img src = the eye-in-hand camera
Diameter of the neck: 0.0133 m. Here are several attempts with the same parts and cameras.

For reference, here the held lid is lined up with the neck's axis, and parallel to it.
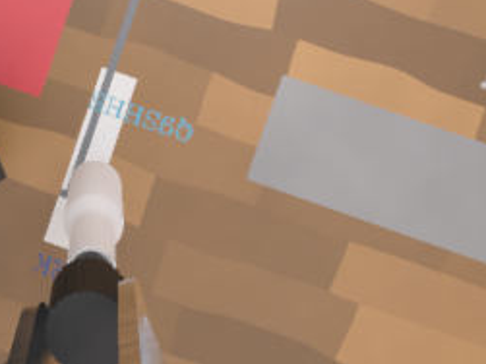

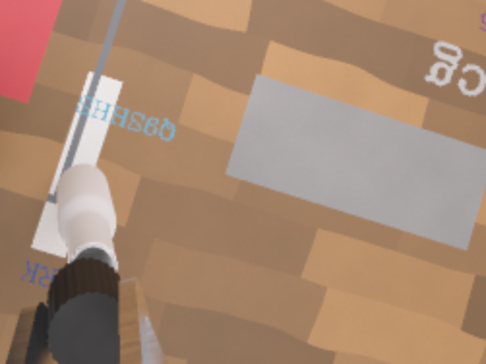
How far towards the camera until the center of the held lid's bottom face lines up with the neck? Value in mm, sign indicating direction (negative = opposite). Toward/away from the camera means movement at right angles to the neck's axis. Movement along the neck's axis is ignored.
-0.9
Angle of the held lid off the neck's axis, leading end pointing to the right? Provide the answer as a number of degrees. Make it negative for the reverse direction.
-1.0
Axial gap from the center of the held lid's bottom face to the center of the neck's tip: 11.6 mm

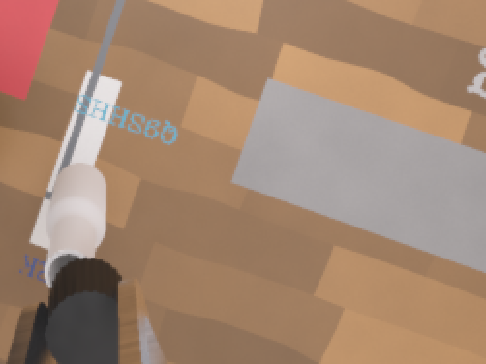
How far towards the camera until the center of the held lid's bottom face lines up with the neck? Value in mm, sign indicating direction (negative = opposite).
-1.7
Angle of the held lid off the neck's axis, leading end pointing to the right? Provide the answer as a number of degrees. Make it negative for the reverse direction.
-3.9
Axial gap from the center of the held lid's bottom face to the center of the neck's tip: 9.0 mm

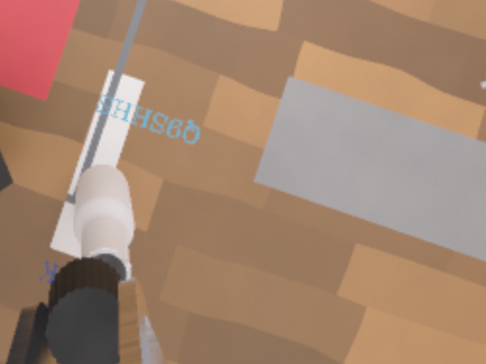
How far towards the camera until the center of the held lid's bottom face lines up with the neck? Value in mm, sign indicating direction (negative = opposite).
1.0
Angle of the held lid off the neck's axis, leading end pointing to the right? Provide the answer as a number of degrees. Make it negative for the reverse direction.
-2.7
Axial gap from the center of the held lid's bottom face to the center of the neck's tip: 6.7 mm
